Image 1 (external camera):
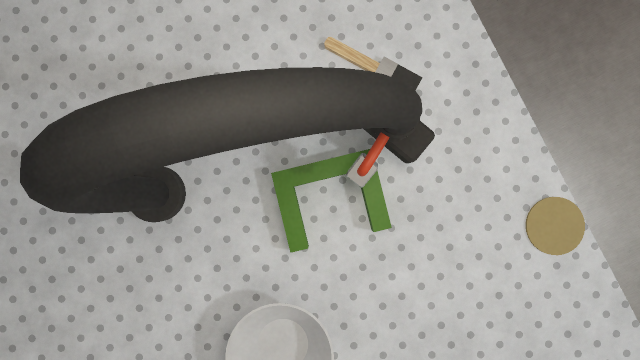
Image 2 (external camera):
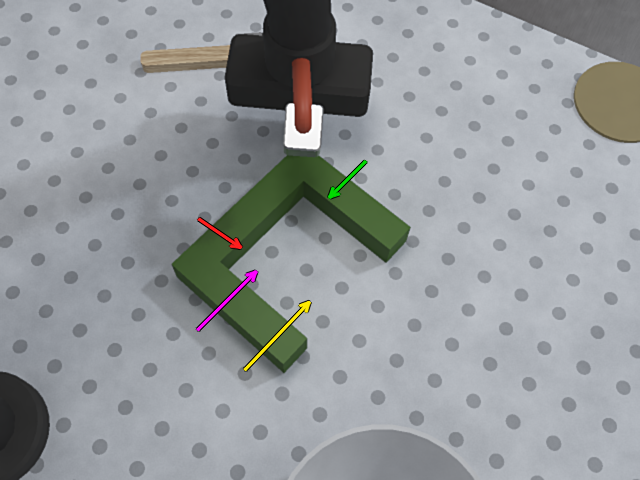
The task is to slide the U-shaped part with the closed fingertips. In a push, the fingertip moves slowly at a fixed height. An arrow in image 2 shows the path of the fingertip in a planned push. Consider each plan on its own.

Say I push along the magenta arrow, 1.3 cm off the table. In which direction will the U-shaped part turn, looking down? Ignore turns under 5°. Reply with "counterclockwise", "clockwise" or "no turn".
no turn

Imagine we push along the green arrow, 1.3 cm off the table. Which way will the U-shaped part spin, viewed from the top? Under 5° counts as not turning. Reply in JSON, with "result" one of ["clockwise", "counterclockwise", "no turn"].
{"result": "no turn"}
